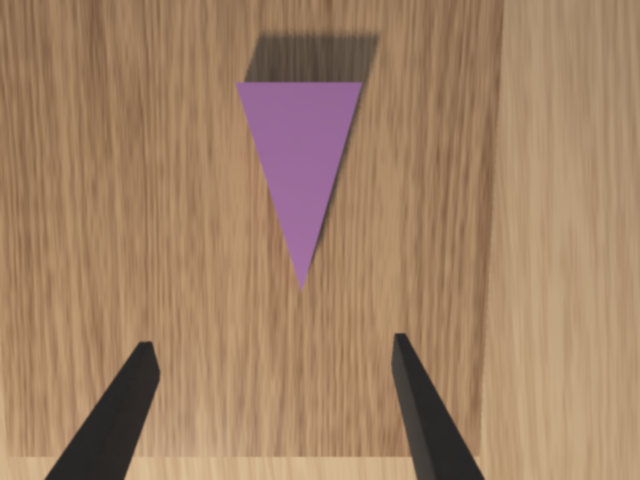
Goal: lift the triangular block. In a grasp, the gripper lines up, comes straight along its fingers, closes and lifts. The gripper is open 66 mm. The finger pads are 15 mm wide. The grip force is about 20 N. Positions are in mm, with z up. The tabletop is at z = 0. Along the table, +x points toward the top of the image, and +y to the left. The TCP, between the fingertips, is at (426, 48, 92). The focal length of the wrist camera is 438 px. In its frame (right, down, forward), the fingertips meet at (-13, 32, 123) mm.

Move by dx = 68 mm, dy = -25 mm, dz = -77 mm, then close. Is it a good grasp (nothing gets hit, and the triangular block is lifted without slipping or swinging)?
No.

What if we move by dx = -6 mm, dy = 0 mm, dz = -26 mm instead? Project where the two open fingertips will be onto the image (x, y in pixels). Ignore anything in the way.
(183, 346) and (377, 340)

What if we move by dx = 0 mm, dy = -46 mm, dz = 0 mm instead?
(321, 355) and (552, 347)

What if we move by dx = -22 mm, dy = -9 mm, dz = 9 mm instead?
(180, 453) and (430, 443)

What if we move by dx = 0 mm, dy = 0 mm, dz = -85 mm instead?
(218, 291) and (357, 287)

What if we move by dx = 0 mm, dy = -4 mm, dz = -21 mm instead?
(191, 333) and (391, 327)

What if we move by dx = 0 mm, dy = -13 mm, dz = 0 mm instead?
(203, 356) and (438, 348)
